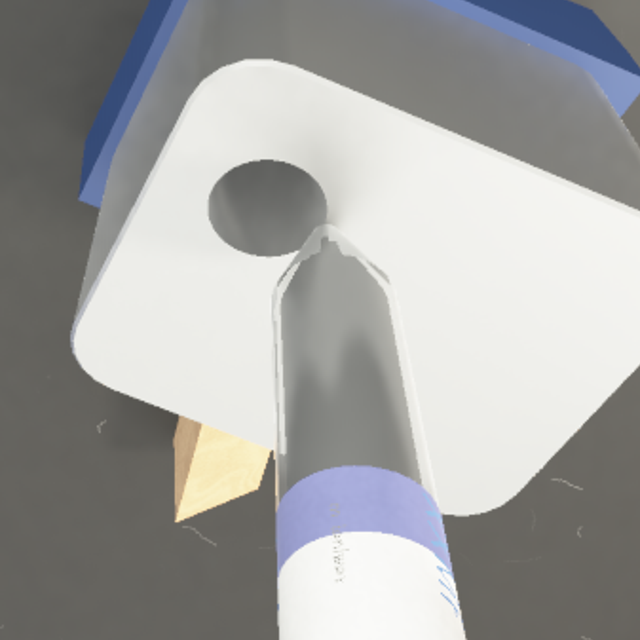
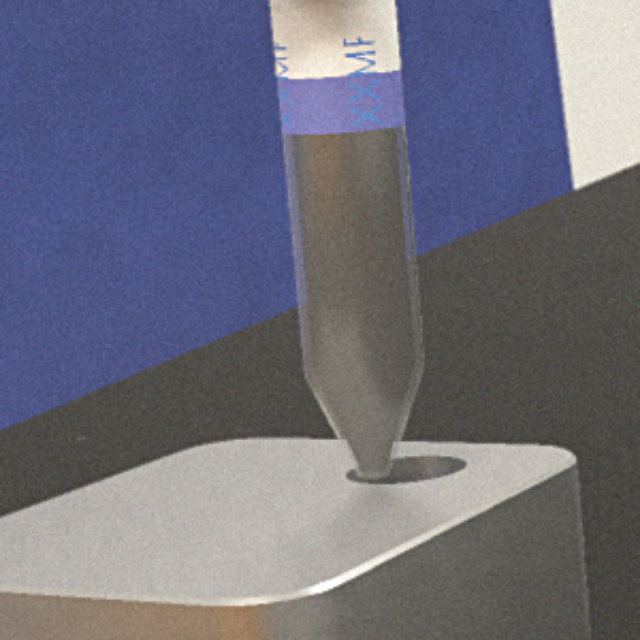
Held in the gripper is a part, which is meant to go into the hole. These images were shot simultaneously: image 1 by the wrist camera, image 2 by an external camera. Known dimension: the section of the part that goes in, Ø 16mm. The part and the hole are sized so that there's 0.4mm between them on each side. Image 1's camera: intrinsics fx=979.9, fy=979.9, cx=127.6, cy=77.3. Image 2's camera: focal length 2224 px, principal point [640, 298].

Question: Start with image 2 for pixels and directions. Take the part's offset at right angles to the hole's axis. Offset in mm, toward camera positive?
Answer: 7.8 mm
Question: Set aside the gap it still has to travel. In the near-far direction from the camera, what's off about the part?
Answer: It's too near the camera.
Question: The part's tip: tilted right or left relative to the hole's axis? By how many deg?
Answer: 0°
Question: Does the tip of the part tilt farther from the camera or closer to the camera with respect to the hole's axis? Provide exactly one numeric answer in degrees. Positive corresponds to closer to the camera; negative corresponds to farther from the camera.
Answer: 0
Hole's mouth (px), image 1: [266, 209]
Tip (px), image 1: [326, 235]
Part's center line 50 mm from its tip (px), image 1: [360, 550]
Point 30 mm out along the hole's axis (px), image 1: [269, 363]
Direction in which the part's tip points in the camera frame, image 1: [0.11, -0.47, 0.88]
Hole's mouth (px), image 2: [406, 469]
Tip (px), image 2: [374, 475]
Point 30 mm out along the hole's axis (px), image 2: [386, 255]
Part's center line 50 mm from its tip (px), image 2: [341, 104]
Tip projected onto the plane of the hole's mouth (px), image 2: [375, 485]
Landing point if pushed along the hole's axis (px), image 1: [325, 230]
